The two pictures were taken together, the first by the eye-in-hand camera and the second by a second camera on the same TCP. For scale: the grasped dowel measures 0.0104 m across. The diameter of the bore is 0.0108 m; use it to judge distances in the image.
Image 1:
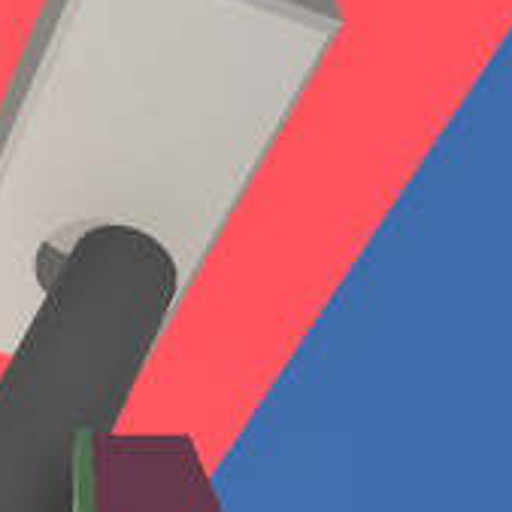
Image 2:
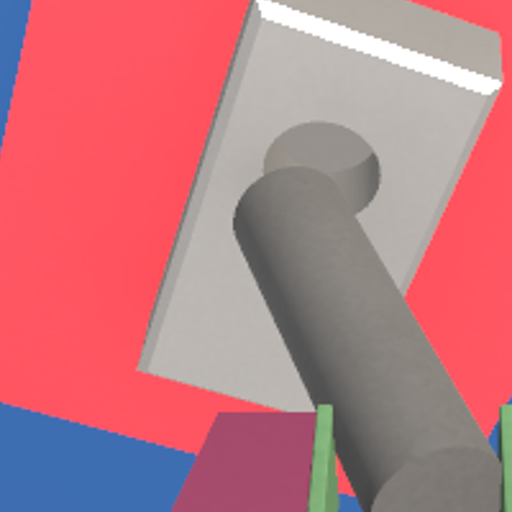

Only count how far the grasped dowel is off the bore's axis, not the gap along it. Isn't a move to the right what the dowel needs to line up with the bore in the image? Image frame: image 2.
Yes
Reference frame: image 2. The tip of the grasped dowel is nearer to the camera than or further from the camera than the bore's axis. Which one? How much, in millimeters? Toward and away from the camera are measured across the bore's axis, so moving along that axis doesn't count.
3 mm further
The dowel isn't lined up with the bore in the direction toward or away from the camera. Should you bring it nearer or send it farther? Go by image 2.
Nearer
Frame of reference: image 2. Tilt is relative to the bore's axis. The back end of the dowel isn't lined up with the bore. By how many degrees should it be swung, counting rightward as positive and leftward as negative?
-20°
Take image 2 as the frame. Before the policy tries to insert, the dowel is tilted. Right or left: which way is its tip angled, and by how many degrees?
Left, 20 degrees
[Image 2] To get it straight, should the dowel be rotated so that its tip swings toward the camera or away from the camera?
Toward the camera
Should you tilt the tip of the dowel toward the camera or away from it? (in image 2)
toward
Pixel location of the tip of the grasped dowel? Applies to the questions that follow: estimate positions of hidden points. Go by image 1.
(123, 272)
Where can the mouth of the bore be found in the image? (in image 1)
(90, 265)
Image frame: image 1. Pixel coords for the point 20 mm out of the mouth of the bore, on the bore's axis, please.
(100, 404)
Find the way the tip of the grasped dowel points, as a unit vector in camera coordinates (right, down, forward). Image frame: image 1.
[0.35, -0.65, 0.68]
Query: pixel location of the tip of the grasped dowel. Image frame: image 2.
(289, 217)
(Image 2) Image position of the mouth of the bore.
(321, 173)
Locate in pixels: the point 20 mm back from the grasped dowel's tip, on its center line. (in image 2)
(356, 345)
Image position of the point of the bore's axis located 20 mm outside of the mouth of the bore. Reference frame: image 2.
(307, 306)
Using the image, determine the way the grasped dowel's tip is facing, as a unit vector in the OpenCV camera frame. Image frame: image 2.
[-0.35, -0.61, 0.71]
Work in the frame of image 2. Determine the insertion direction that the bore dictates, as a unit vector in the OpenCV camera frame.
[0.00, -0.67, 0.75]
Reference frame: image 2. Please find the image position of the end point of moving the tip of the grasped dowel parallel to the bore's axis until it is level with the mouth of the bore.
(292, 193)
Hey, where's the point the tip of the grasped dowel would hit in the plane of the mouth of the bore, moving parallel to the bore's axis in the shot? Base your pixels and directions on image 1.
(121, 247)
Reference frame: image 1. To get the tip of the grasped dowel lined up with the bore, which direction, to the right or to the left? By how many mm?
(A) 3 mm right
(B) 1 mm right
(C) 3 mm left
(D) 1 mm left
C
